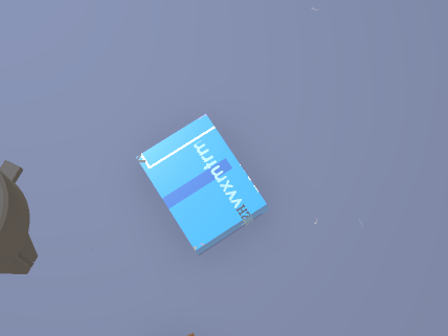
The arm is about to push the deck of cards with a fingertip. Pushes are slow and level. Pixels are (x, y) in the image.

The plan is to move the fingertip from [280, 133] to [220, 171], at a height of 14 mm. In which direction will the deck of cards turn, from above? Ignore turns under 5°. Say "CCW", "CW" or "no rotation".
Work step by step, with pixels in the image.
In the image, it goes mostly left.
The center of mass is at [202, 183].
The push's line passes through the center of mass.
Pushing left, through the center of mass, slides it with almost no turn.
Answer: no rotation
